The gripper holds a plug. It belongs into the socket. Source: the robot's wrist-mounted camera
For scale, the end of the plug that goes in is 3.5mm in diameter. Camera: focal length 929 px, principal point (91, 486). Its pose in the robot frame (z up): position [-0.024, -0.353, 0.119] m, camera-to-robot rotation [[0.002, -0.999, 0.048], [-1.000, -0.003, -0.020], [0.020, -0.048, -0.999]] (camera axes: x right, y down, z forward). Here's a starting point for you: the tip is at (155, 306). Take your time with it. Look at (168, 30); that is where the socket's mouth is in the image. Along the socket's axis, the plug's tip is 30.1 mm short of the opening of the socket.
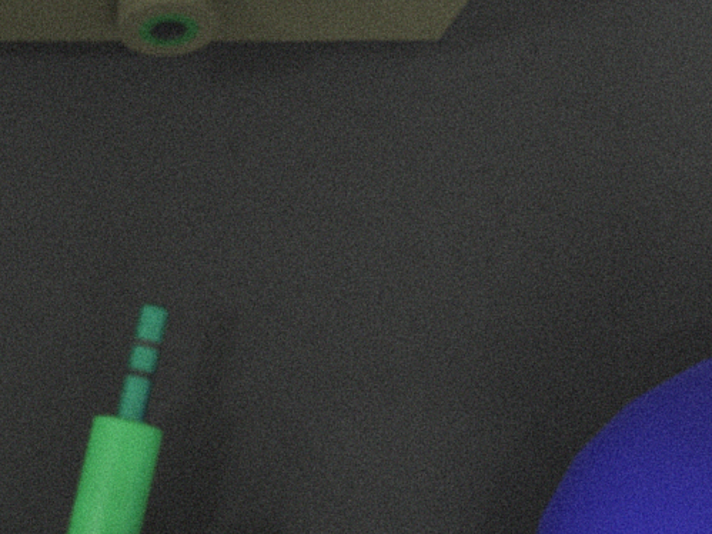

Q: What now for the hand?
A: Swing the plug's back end 14 degrees right, pivoting on its tip. Move the plug 2.0 mm right and 4.3 mm towards the camera. Then guide it straight in.
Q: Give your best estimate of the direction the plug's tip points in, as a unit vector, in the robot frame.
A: [0.98, -0.22, 0.01]
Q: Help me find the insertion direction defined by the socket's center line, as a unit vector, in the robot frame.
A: [1.00, 0.02, 0.00]
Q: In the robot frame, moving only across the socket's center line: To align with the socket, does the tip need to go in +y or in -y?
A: -y
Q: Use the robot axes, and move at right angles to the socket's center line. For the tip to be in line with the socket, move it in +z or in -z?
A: +z
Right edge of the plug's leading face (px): (165, 309)
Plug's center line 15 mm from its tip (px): (126, 433)
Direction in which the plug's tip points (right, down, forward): [0.22, -0.97, 0.04]
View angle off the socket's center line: 61 degrees
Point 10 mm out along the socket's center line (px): (170, 118)
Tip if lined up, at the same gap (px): (173, 297)
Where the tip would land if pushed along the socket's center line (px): (151, 51)
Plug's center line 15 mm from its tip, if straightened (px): (157, 436)
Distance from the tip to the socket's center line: 4.7 mm
